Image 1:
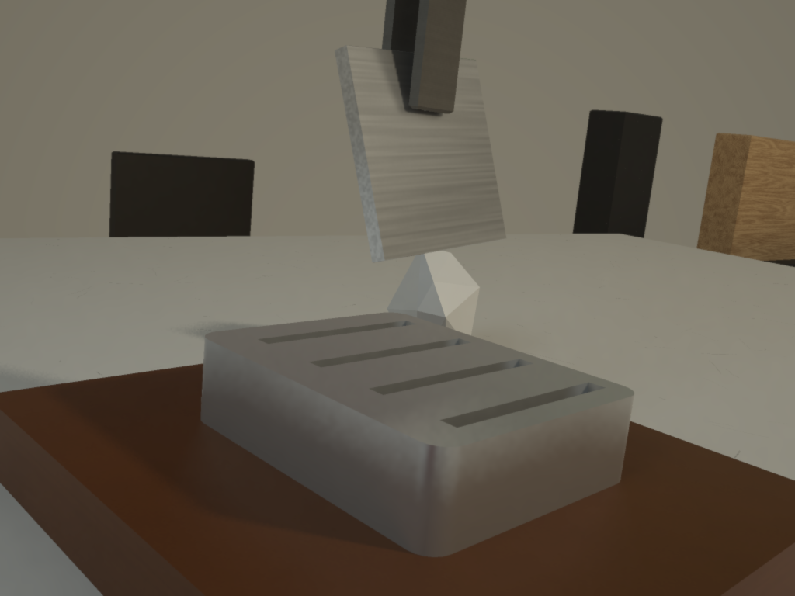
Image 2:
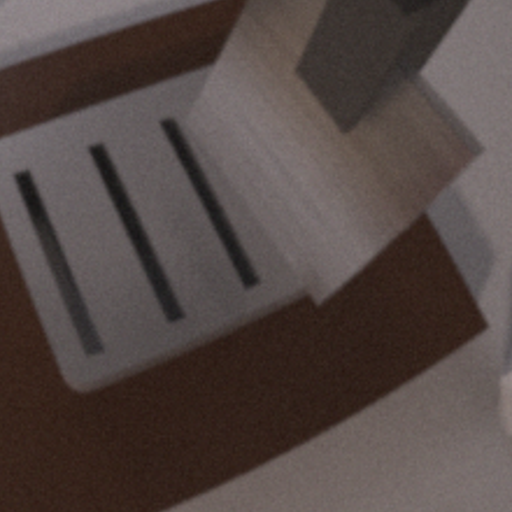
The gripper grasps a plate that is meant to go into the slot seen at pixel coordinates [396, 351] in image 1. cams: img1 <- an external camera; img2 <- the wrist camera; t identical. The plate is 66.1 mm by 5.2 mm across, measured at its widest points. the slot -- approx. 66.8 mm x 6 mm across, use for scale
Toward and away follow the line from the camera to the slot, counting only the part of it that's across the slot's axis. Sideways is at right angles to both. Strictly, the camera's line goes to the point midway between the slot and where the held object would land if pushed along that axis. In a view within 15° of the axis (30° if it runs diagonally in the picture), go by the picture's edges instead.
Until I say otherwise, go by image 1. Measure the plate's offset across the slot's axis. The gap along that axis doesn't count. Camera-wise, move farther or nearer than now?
Nearer

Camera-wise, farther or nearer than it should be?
Farther

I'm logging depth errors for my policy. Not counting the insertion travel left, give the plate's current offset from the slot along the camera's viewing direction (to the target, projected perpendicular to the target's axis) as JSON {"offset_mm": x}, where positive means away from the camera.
{"offset_mm": 13}

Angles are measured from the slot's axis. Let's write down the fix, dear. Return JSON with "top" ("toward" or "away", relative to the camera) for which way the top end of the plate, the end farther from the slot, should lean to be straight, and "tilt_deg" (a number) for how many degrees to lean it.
{"top": "toward", "tilt_deg": 8}

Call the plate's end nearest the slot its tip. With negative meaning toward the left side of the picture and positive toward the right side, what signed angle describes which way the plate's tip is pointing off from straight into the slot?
+16°

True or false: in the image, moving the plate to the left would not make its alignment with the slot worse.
True

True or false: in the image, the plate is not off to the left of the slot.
True

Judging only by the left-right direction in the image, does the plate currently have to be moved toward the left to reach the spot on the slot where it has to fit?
Yes
